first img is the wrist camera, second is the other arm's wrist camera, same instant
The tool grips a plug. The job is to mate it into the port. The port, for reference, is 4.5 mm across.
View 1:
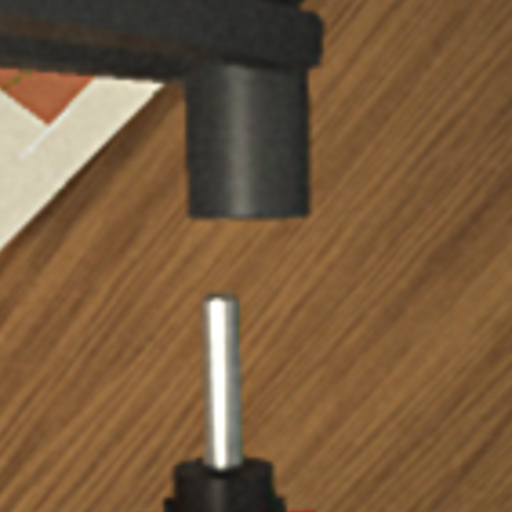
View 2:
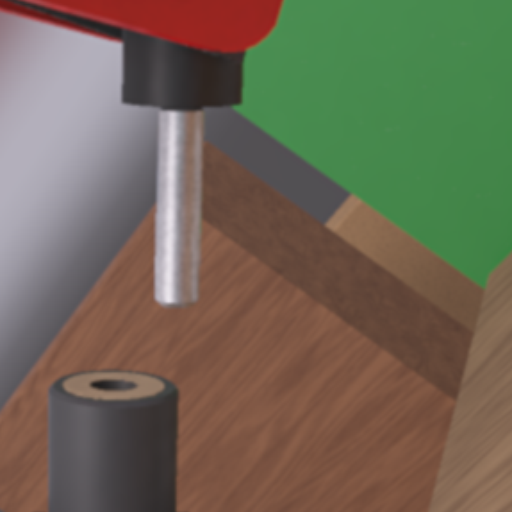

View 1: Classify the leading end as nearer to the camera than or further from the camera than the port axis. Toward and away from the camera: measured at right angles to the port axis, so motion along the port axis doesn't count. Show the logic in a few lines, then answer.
View 1: leading end at (219, 293), port at (249, 217)
View 2: leading end at (176, 304), port at (113, 385)
Let g be the gap along the axis, d the offset away from view 1's camera, and s the offset to the right in view 1
s ≈ -3.1 mm
In view 1 it looks 7.6 mm out along the axis: 1.0 g - 0.04 d = 7.6
In view 2 it looks 5.6 mm across the axis (right is positive): 0.88 d - 0.47 s = 5.6
Solving: g = 7.8 mm, d = 4.7 mm
=> Further
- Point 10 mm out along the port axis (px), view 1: (251, 320)
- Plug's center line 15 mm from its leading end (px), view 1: (222, 438)
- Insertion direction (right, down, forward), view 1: [-0.02, -0.99, -0.12]
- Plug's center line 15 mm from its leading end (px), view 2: (180, 137)
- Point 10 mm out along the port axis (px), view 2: (115, 278)
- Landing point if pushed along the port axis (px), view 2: (174, 388)
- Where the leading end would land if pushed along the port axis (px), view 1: (217, 216)
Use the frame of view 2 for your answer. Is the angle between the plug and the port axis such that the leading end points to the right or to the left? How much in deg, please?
0°
